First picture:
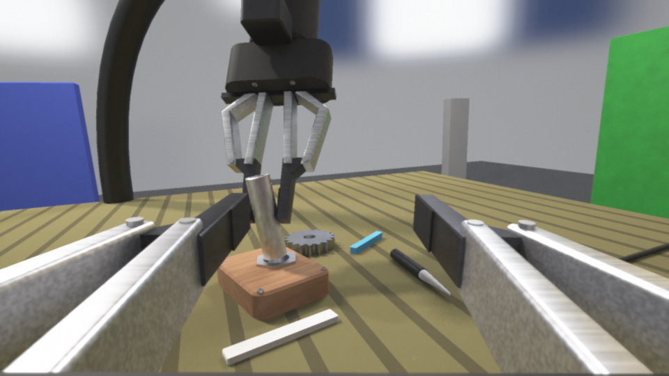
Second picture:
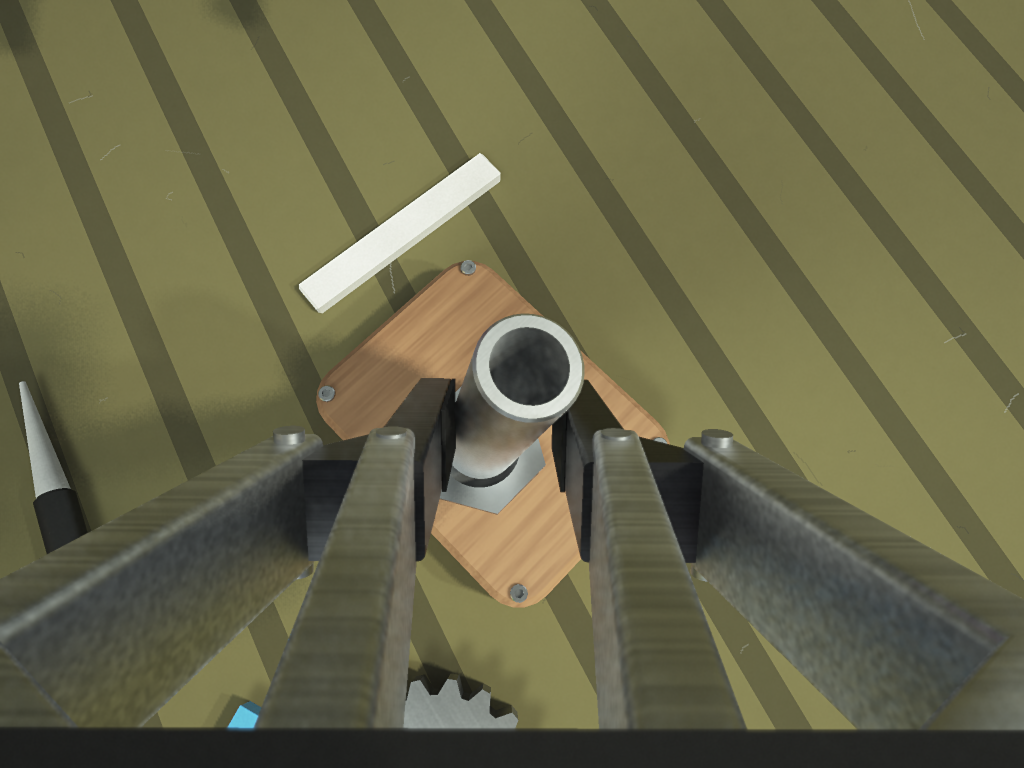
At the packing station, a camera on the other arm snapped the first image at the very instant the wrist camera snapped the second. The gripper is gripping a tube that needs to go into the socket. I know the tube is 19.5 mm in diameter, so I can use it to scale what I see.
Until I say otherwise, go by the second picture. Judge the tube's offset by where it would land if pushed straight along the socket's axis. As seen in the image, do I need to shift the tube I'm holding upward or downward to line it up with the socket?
downward
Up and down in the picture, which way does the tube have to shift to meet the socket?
Down
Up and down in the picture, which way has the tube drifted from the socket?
Up
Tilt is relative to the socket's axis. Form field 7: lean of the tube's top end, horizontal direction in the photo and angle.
Right, 9°
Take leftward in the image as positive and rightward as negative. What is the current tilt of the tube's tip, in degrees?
9°
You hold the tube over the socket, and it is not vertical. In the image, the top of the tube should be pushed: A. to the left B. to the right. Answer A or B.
A
